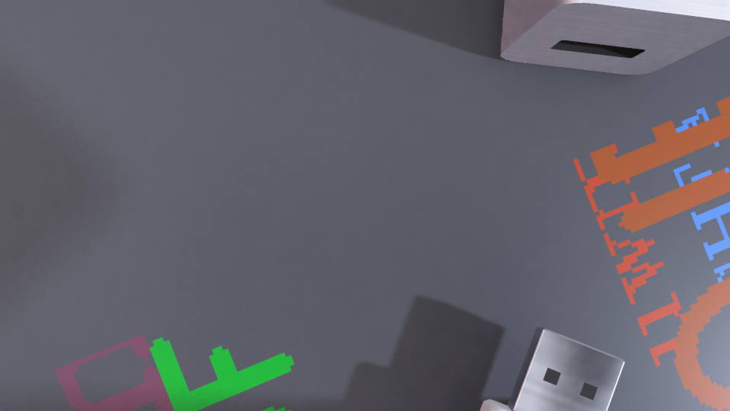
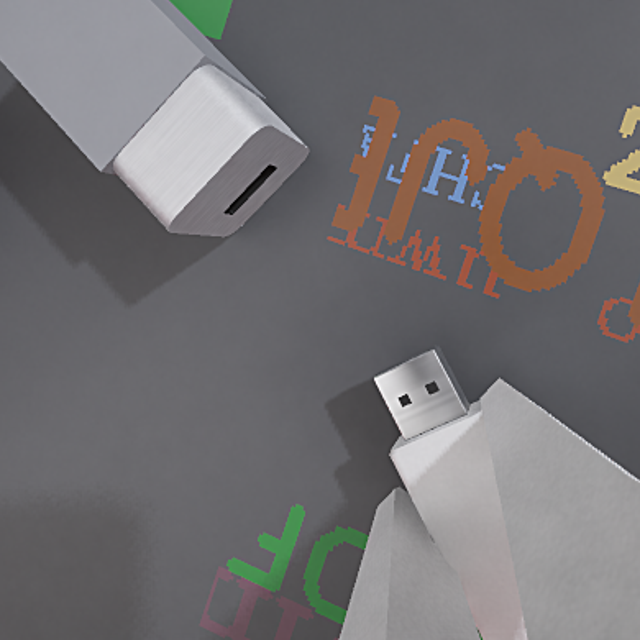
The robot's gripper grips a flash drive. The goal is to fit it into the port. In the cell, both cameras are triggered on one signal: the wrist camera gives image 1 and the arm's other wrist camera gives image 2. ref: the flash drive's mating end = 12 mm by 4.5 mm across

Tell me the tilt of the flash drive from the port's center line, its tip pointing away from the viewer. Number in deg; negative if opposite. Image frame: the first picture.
5

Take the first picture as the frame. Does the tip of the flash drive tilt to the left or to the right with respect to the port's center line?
Right

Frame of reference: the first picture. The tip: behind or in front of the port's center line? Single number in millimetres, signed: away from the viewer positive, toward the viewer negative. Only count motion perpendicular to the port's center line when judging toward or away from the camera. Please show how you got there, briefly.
The first picture: tip at (580, 342), port at (597, 49)
The second picture: tip at (405, 360), port at (250, 190)
Let g be the gap along the axis, d the offset away from the first picture's camera, and s the offset to the right in the first picture
s ≈ 0.3 mm
In the first picture it looks 39.7 mm out along the axis: 0.96 g + 0.27 d = 39.7
In the second picture it looks -0.9 mm across the axis (right is positive): 0.53 d + 0.85 s = -0.9
Solving: g = 42.0 mm, d = -2.2 mm
Answer: -2.2

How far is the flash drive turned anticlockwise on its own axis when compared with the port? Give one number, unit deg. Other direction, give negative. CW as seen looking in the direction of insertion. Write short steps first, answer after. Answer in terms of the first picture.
Across its tip, its midline runs from (539, 326) to (621, 359)
Matched to the port, that would run from (541, 327) to (619, 358)
So it's rolled about 7° anticlockwise
Answer: 7

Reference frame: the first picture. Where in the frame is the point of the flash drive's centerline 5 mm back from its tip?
(568, 377)

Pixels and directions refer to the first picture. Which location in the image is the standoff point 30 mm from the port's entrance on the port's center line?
(583, 257)

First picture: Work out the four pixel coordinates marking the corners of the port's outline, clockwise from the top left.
(549, 48), (561, 39), (647, 49), (631, 58)

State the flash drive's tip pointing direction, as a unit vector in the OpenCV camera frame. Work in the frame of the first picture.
[0.37, -0.93, 0.09]

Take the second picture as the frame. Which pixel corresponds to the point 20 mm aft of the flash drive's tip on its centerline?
(460, 467)

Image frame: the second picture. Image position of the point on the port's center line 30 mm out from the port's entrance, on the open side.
(362, 307)

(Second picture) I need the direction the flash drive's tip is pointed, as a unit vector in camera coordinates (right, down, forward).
[-0.45, -0.89, 0.10]

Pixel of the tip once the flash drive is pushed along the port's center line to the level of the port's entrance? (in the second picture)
(244, 190)

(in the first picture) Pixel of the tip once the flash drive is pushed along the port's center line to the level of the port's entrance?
(600, 45)

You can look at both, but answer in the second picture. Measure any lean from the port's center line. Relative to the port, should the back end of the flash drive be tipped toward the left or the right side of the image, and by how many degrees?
Toward the right side, 16 degrees
